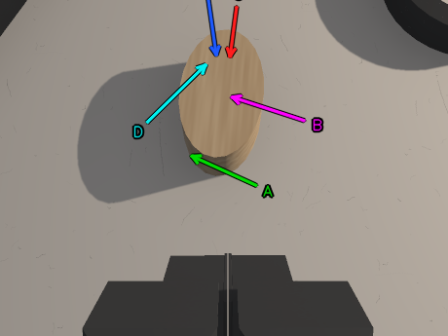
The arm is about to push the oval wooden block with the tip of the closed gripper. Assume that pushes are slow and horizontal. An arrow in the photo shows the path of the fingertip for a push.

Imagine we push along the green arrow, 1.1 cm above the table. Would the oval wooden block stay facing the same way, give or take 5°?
No

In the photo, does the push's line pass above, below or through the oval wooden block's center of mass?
Below it

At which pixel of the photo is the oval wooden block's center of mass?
(221, 102)

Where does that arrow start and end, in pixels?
From (256, 185) to (191, 156)
